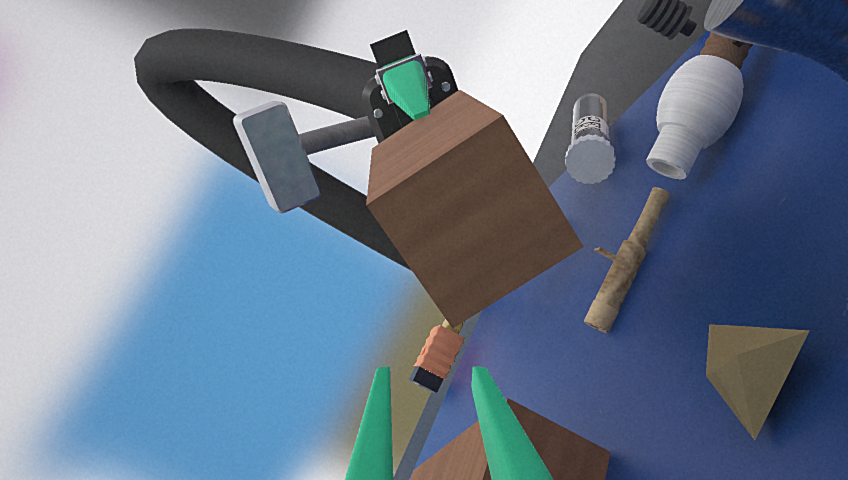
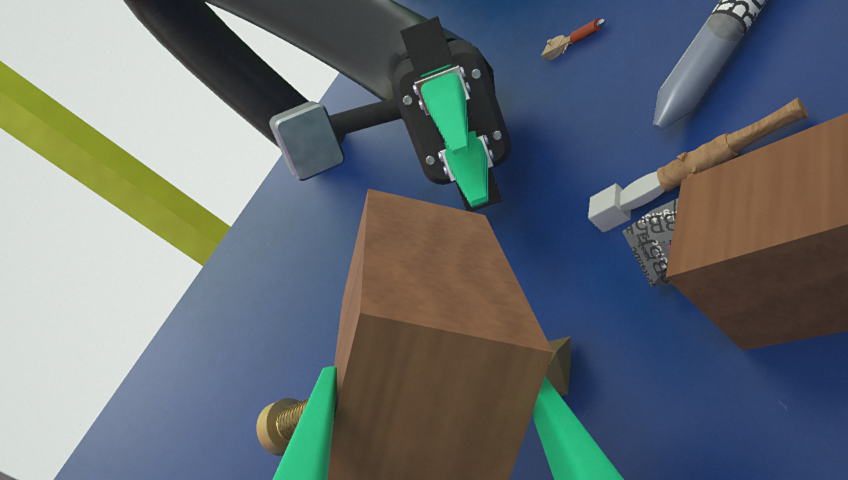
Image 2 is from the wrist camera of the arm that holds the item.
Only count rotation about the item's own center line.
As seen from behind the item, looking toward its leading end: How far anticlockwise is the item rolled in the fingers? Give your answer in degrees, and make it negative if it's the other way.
-12

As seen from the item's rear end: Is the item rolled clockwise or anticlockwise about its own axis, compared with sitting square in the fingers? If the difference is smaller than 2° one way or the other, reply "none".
clockwise

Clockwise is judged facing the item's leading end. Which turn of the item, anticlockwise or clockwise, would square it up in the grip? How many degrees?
12° clockwise
